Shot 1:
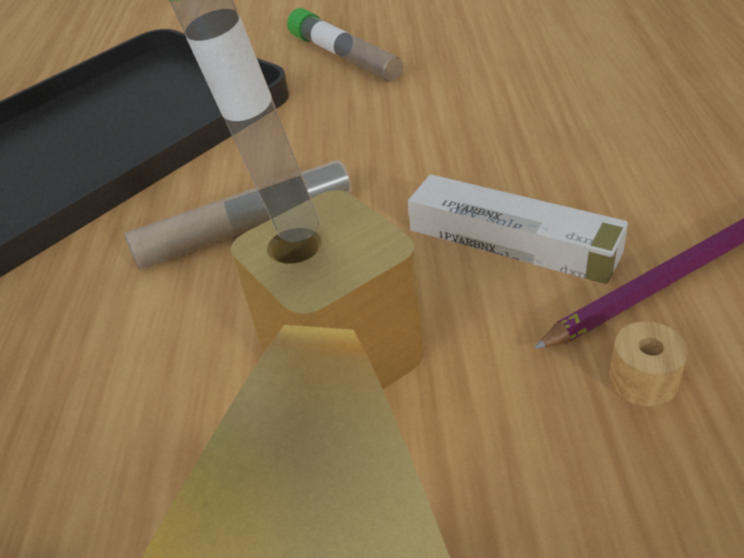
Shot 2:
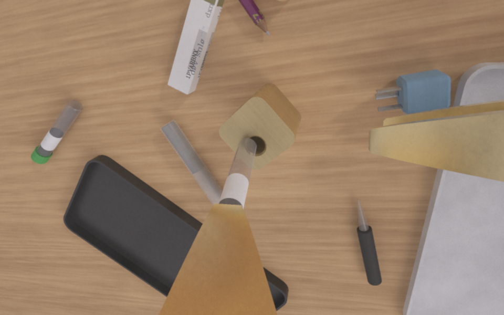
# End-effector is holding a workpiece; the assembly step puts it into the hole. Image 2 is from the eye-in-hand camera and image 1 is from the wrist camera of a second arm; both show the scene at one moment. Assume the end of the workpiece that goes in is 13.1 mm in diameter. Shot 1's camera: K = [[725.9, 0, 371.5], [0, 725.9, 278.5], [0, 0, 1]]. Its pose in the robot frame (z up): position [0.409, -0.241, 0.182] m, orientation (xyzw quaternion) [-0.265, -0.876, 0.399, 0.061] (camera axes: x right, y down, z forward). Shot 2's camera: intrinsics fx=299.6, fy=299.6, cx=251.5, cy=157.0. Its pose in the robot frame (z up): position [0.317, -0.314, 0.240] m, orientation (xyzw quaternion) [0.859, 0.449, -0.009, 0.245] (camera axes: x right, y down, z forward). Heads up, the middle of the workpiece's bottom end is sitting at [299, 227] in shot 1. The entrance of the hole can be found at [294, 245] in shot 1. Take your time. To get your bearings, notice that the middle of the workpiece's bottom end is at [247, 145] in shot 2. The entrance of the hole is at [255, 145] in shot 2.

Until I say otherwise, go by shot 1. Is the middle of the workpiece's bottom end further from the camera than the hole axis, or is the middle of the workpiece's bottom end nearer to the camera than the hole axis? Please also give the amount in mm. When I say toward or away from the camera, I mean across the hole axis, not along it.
4.5 mm further

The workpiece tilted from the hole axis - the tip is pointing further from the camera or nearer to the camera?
Further

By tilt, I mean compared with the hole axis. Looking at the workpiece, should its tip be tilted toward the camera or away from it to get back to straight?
toward

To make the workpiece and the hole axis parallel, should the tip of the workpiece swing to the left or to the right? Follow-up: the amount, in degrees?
8° left

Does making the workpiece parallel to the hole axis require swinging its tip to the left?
Yes
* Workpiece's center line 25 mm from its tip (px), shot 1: [271, 163]
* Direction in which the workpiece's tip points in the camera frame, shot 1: [0.22, 0.64, 0.73]
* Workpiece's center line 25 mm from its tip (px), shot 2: [242, 164]
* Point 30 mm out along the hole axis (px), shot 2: [244, 164]
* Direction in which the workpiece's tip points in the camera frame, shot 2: [0.12, -0.52, 0.85]
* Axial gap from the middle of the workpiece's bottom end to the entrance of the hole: 2.6 mm
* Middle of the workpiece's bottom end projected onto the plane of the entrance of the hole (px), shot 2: [248, 144]
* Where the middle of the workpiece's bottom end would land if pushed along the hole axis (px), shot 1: [300, 234]
